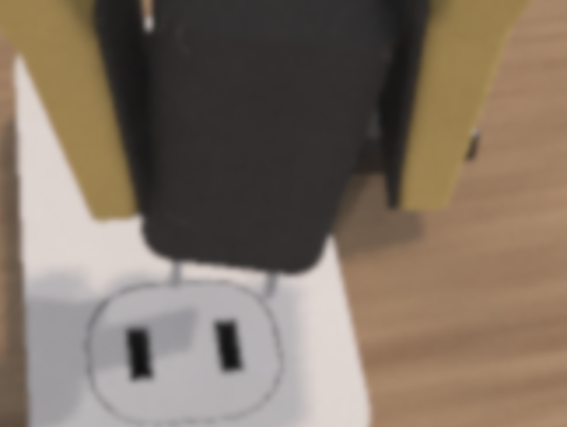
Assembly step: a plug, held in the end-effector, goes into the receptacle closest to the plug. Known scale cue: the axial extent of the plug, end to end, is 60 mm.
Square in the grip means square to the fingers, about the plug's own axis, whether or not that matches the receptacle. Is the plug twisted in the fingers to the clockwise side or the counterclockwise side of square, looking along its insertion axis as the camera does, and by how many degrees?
the clockwise side, 5 degrees
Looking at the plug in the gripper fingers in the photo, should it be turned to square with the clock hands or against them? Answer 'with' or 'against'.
against
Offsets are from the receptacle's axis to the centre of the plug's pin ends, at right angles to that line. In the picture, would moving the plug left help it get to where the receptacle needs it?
Yes
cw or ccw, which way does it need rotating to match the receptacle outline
ccw
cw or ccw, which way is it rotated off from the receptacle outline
cw
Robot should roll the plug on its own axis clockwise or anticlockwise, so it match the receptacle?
anticlockwise
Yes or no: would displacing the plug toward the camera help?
Yes
